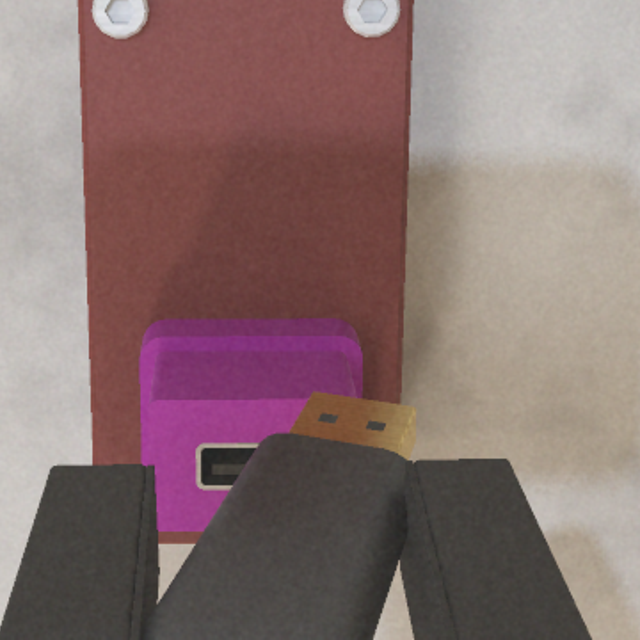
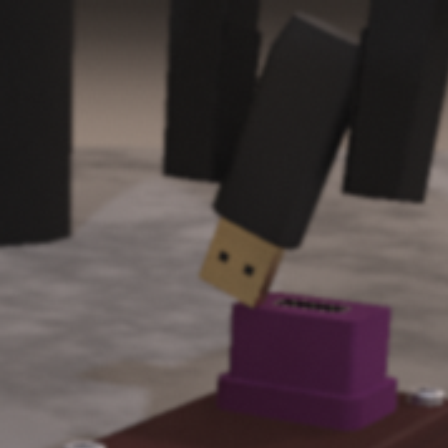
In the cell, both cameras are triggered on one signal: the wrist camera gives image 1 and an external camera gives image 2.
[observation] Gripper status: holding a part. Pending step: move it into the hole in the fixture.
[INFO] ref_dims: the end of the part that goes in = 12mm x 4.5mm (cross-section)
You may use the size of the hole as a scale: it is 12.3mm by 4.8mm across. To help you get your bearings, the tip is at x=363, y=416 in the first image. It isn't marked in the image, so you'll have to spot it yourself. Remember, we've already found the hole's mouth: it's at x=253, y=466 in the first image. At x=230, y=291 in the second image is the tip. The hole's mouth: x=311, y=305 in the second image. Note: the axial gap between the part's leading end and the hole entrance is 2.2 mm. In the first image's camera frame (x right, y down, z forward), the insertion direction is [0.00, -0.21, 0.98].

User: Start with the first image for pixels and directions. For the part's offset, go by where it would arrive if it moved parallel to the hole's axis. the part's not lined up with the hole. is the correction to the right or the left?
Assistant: to the left
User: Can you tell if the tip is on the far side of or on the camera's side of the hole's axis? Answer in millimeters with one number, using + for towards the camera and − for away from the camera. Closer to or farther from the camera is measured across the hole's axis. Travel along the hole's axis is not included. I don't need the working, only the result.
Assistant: 6
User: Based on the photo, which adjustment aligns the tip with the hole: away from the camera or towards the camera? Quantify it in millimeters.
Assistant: Away, 6 mm
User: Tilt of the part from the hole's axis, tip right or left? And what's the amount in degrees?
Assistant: Right, 20.0°
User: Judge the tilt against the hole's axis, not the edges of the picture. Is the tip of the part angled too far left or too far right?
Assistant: Too far right
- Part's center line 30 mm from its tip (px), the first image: x=285, y=578
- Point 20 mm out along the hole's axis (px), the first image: x=258, y=574
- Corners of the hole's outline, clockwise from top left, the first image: x=200, y=447, x=306, y=447, x=306, y=484, x=201, y=485
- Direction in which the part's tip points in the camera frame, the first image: [0.34, -0.21, 0.92]
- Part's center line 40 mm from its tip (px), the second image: x=315, y=72
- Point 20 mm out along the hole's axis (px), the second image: x=318, y=190
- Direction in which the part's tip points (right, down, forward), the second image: [-0.34, 0.81, 0.47]
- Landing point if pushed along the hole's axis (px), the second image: x=230, y=303
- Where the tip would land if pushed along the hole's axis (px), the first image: x=361, y=407
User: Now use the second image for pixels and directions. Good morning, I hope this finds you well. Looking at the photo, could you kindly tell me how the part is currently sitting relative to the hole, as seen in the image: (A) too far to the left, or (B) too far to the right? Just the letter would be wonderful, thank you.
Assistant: A
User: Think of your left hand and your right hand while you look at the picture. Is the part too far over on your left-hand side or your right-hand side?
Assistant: It's too far over on the left-hand side.
